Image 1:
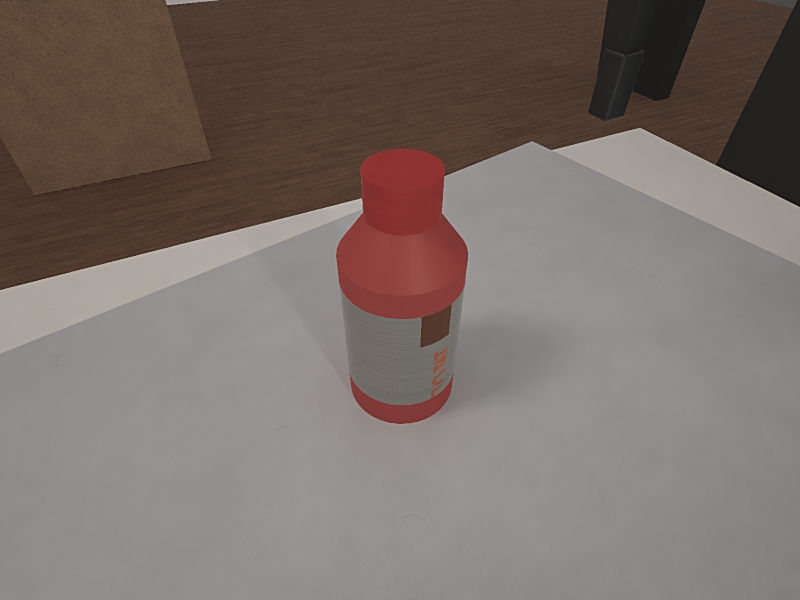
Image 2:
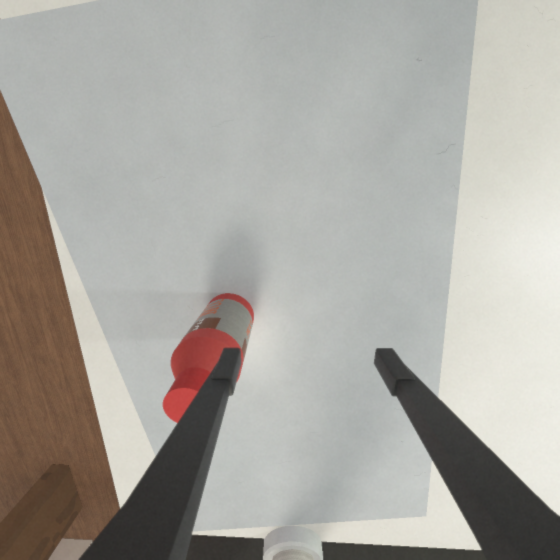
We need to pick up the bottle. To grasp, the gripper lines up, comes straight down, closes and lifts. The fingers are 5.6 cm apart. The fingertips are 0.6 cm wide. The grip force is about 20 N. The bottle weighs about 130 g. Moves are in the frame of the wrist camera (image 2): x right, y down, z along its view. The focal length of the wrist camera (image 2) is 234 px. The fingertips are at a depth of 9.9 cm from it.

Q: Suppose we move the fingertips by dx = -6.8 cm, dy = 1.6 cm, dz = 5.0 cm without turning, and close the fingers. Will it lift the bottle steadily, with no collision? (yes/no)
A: no

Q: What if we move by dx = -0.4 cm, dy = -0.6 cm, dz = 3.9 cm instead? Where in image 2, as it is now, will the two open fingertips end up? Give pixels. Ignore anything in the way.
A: [245, 324] and [340, 324]

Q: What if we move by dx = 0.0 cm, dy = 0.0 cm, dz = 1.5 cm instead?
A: [246, 345] and [361, 345]

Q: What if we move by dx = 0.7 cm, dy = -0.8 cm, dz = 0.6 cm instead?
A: [259, 333] and [385, 334]
